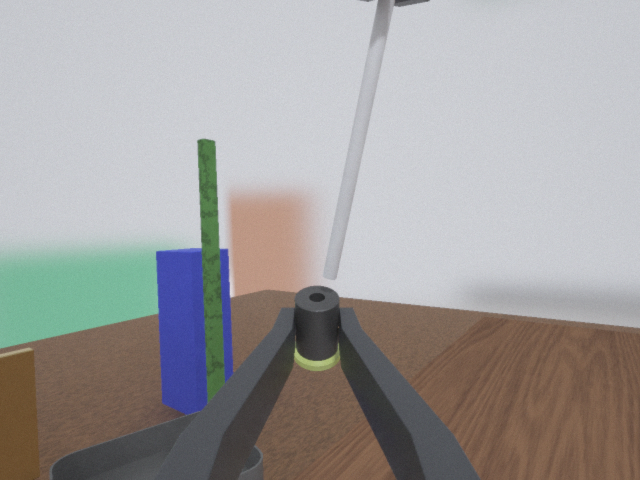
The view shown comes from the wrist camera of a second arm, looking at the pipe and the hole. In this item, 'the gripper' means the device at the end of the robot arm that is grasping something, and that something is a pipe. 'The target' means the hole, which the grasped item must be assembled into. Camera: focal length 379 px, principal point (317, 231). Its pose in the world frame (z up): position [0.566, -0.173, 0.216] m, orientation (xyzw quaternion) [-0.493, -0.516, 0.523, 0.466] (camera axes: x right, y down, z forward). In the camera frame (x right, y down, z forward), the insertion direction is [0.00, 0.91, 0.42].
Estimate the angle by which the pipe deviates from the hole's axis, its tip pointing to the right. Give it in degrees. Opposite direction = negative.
-10
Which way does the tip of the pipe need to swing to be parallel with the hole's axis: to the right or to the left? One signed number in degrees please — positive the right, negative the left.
10
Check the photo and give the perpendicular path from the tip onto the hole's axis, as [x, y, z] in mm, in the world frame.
[4.2, -5.2, -1.5]
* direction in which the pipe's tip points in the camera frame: [-0.18, 0.95, 0.24]
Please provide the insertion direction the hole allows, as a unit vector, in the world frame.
[-0.40, -0.06, -0.92]
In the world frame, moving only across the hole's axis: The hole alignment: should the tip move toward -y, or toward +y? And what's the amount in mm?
5.2 mm -y
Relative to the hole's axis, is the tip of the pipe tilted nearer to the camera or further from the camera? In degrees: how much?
11° nearer
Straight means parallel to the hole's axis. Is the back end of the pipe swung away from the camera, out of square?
Yes
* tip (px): (329, 277)
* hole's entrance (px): (317, 297)
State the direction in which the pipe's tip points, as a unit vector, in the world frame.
[-0.20, -0.23, -0.95]
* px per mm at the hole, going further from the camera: 1.3
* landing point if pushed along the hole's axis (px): (329, 292)
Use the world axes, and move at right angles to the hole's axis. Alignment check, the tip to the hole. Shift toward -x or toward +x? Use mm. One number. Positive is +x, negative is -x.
4.2
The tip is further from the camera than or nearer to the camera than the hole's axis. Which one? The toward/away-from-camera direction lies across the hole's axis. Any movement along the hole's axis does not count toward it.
further
